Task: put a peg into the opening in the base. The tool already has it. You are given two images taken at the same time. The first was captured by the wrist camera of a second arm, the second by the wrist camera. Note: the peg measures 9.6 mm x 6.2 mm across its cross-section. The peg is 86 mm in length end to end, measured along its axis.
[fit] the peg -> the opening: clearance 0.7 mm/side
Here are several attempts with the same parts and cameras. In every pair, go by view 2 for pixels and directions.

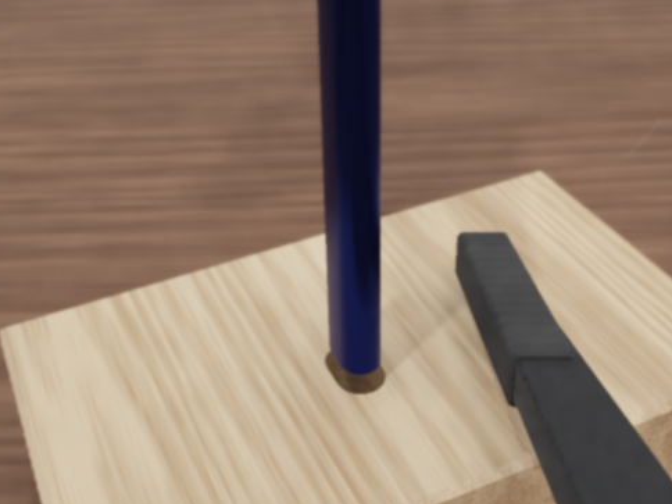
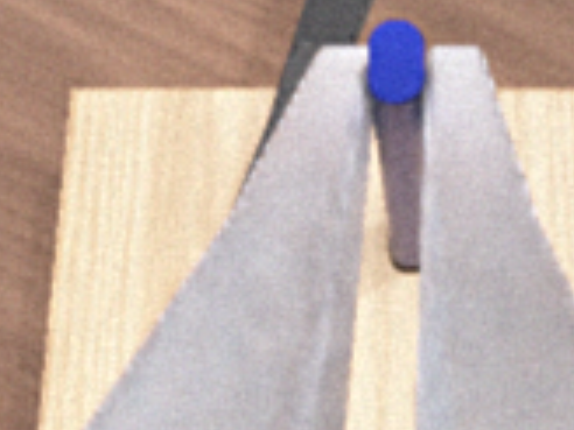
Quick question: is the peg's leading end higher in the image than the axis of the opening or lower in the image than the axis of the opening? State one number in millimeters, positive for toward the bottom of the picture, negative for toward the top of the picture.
0.0
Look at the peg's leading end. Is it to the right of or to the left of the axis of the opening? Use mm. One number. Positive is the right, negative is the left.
0.0
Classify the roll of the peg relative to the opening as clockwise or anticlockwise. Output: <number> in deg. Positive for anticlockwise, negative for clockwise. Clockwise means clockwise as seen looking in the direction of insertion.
0
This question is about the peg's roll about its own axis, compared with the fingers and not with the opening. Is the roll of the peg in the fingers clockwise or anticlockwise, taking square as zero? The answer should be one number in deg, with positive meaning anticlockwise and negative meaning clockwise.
0
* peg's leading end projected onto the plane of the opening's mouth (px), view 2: (411, 240)
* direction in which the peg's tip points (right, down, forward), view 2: [0.00, 0.39, 0.92]

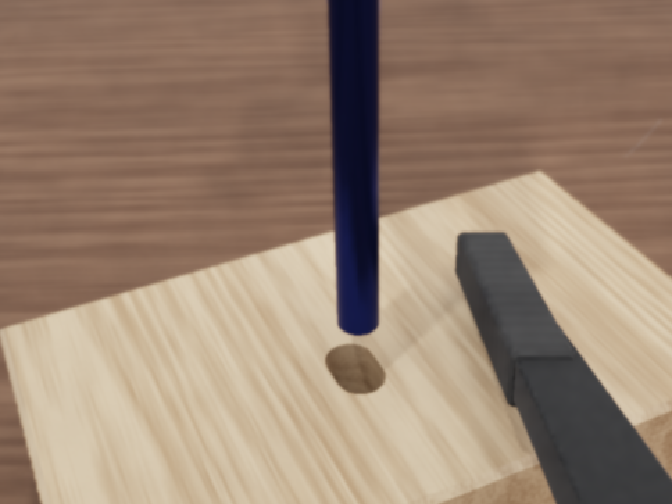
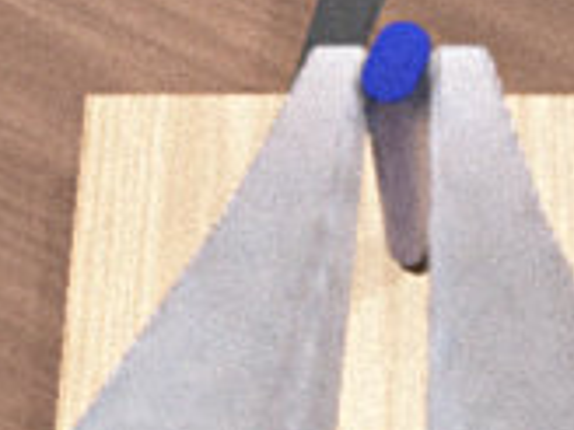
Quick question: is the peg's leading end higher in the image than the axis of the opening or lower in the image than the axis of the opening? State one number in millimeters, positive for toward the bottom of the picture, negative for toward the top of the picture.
1.0
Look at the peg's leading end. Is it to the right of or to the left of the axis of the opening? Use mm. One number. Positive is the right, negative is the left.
-1.1
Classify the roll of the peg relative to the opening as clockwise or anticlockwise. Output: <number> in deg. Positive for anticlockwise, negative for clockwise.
-25
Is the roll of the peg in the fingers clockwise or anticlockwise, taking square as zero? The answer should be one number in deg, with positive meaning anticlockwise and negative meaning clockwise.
-25
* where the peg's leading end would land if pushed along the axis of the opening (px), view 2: (411, 248)
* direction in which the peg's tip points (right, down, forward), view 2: [0.00, 0.39, 0.92]

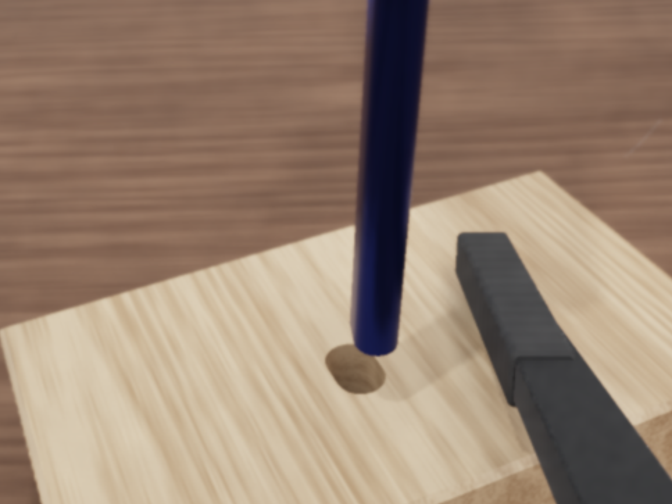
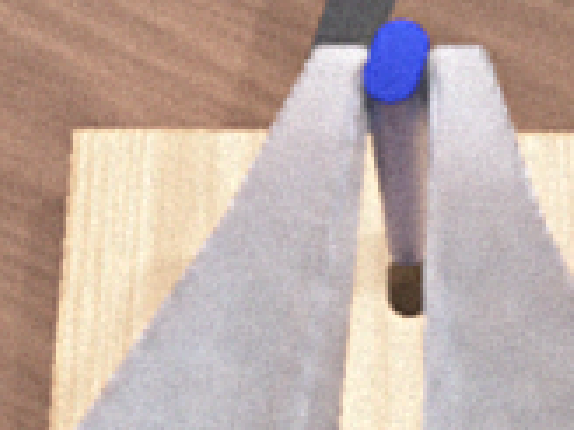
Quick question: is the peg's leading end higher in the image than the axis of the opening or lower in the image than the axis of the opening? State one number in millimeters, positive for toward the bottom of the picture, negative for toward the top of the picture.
-5.9
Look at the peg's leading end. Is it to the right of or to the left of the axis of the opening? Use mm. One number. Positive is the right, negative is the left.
-0.1
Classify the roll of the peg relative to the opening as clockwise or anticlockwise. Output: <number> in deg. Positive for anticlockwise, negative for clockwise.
-18
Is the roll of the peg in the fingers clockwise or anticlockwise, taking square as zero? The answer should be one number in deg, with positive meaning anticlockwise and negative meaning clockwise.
-18
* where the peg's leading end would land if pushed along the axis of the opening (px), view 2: (409, 247)
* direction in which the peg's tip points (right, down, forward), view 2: [0.00, 0.39, 0.92]

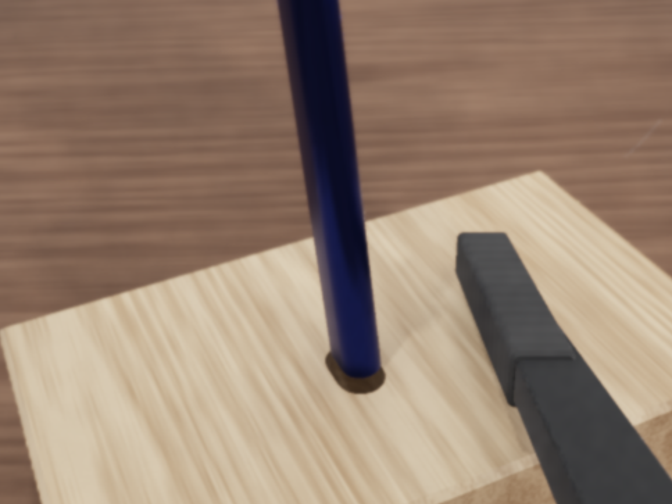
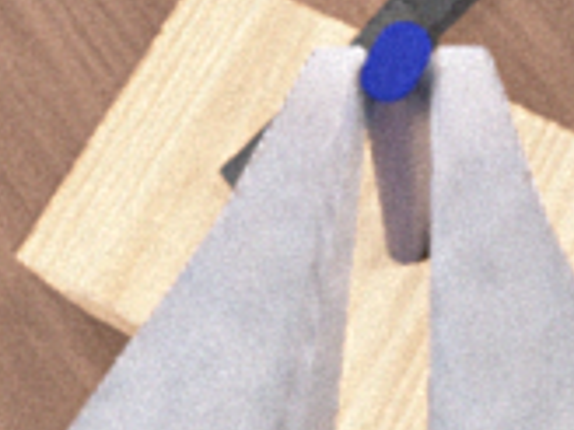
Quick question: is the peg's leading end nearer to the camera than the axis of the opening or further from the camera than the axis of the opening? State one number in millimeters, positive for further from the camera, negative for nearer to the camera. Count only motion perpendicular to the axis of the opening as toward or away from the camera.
-0.4
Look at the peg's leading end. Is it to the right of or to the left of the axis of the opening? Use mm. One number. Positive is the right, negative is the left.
-1.9
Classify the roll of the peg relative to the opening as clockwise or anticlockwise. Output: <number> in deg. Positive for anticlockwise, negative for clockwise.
0
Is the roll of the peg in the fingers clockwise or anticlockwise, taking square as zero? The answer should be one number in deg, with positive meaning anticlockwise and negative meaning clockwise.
-28
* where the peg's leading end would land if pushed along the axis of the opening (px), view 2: (410, 237)
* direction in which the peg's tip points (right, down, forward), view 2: [0.00, 0.39, 0.92]
